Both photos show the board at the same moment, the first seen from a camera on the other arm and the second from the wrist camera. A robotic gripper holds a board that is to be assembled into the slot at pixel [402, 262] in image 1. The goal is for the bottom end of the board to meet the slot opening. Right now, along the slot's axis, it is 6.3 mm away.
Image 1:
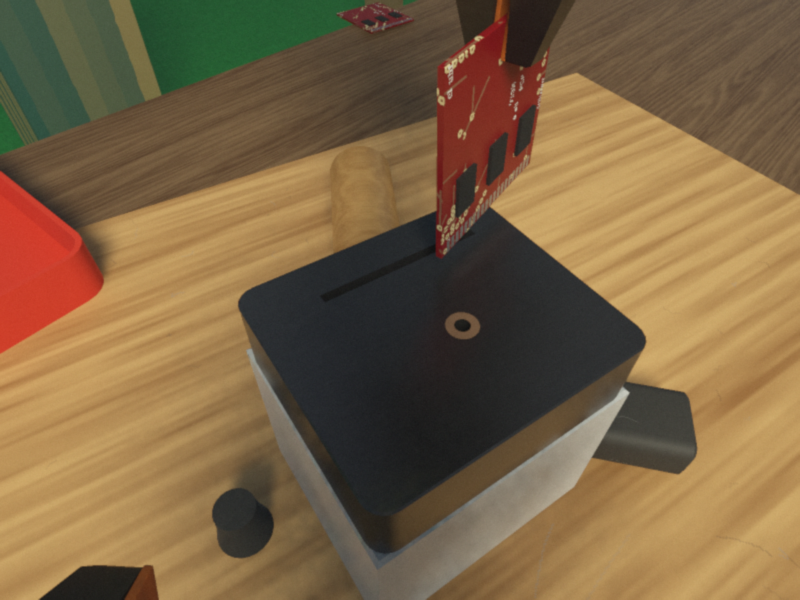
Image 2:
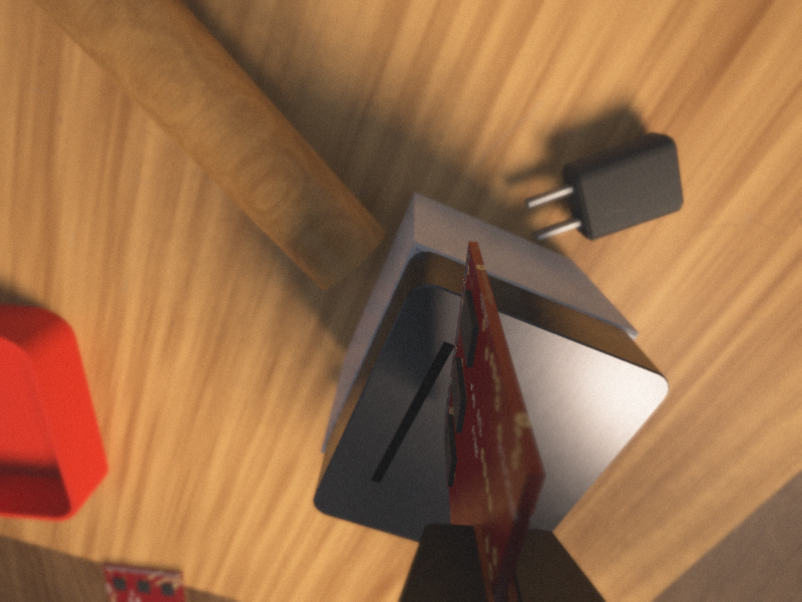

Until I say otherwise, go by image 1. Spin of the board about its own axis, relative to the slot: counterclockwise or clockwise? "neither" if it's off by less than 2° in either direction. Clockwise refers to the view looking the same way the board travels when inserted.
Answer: counterclockwise
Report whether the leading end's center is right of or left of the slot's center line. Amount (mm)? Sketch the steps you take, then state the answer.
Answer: Leading end at [486, 206], slot at [402, 262]
Gap along the axis ≈ 6.3 mm
Pushed straight in, it lands at [483, 225]
Its miss has a component of 77.2 px right
Scale that way ≈ 3.77 px/mm
Offset = 77.2 / 3.77 = 20.5 mm
Answer: right, 20.5 mm
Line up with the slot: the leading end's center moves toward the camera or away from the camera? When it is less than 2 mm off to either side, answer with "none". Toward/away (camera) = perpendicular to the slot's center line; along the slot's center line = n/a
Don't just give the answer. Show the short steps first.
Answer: Image 1: leading end at [486, 206], slot at [402, 262]
Image 2: leading end at [458, 342], slot at [409, 418]
Let g be the gap along the axis, d the offset away from image 1's camera, and s the offset to the right in image 1
s ≈ 20.5 mm
In image 1 it looks 15.3 mm out along the axis: 0.73 g + 0.68 d - 0.07 s = 15.3
In image 2 it looks -15.1 mm out along the axis: 0.65 g - 0.67 d - 0.35 s = -15.1
Solving: g = 6.3 mm, d = 17.9 mm
Answer: toward
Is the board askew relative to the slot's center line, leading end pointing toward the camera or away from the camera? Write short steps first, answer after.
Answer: If it were straight, the board would be seen about 53° from end-on
It's seen about 48° from end-on
Its back end leans 53 - 48 = 5° toward the camera, so its leading end points away from the camera
Answer: away
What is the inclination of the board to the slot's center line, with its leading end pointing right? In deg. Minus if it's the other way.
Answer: +3
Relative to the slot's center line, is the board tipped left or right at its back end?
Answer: left
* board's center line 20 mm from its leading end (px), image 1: [492, 143]
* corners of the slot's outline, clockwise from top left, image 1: [319, 295], [469, 228], [475, 233], [324, 302]
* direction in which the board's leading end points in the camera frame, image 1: [0.03, 0.61, 0.79]
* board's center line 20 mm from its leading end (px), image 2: [468, 415]
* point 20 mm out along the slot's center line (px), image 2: [407, 485]
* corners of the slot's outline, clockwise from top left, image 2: [444, 341], [455, 345], [379, 483], [370, 480]
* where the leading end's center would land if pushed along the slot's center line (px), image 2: [456, 327]
